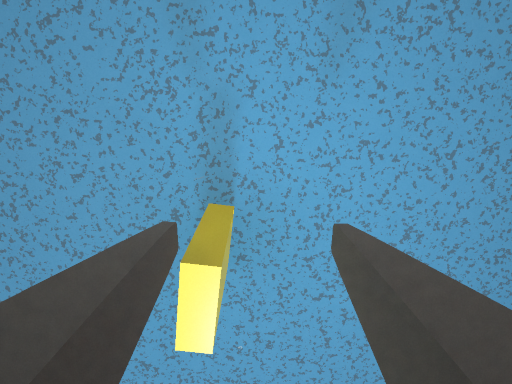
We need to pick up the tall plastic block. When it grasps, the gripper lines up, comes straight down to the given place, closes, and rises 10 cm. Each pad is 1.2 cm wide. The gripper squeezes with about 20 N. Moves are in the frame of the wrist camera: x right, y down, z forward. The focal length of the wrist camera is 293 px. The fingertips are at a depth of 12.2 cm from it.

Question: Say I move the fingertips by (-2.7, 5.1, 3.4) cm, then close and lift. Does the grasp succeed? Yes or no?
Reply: Yes
